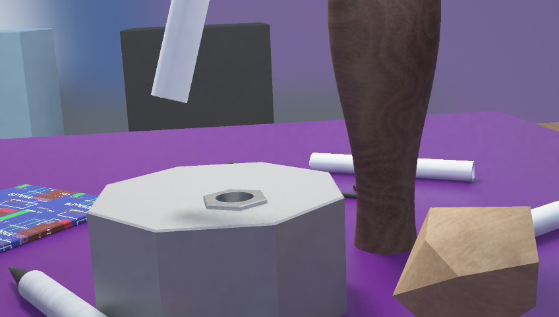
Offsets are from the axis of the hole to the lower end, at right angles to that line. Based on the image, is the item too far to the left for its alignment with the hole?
Yes
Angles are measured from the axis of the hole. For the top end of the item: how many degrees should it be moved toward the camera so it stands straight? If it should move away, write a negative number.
+9°
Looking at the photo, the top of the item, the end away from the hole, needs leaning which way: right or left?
left
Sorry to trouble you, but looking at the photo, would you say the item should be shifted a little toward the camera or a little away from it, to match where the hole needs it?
toward
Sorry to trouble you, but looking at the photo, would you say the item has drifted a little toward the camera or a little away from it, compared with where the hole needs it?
away
